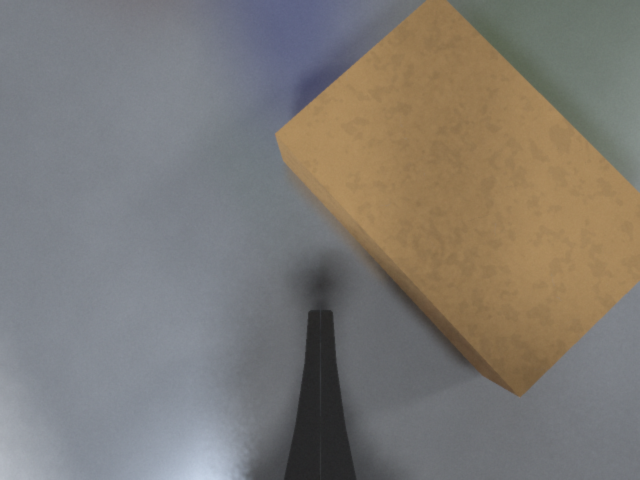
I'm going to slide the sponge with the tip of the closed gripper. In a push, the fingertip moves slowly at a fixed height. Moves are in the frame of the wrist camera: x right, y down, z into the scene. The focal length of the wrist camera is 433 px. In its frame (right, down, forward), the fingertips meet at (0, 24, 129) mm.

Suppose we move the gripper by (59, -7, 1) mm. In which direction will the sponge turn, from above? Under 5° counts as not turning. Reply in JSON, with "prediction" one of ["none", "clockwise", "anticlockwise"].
{"prediction": "anticlockwise"}

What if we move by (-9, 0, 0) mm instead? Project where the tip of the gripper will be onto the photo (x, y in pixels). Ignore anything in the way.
(289, 320)

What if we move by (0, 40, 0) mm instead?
(320, 455)
